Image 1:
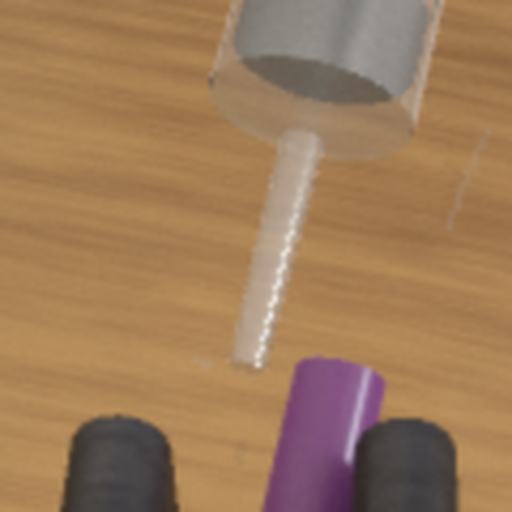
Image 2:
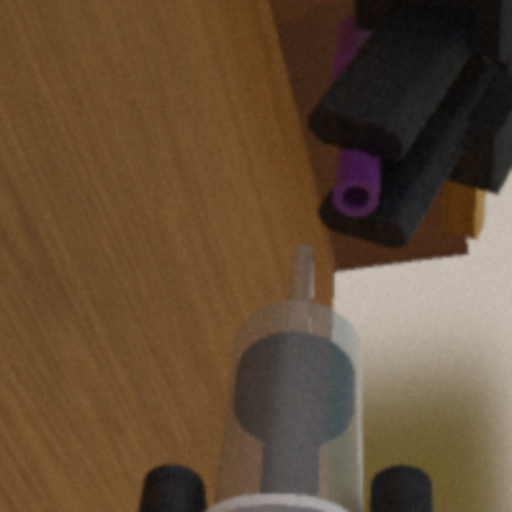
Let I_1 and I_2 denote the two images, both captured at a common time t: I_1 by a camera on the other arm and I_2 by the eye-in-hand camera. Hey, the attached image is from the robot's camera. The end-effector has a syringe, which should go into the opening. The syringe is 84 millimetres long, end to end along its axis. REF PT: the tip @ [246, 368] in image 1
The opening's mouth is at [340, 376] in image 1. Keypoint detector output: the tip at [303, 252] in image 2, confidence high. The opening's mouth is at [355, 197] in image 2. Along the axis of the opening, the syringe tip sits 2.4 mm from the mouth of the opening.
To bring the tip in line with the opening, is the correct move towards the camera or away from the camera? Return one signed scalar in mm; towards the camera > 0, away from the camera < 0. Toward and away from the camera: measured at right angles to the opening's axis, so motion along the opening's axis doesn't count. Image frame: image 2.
9.7
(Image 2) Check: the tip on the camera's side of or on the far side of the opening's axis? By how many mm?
9.7 mm to the far side
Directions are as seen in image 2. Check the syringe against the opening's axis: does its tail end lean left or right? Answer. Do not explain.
right
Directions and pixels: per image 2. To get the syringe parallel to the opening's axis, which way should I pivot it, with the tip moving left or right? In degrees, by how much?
2 degrees right
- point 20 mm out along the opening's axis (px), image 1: [391, 152]
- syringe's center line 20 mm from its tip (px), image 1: [299, 155]
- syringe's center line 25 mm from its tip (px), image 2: [296, 354]
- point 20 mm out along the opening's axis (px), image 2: [351, 273]
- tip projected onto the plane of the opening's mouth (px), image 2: [304, 243]
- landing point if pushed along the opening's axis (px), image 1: [239, 394]
